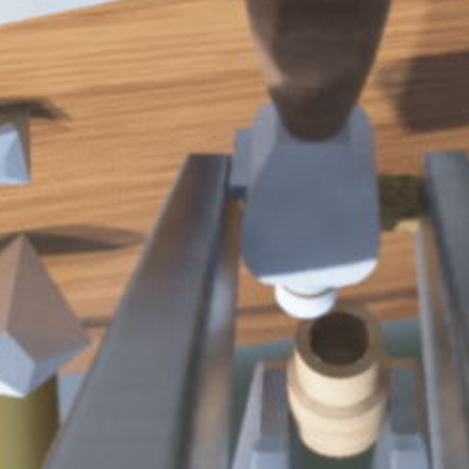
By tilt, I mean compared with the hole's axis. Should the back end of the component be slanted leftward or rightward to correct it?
It should be slanted leftward.
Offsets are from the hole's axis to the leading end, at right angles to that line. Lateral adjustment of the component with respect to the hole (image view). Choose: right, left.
Right
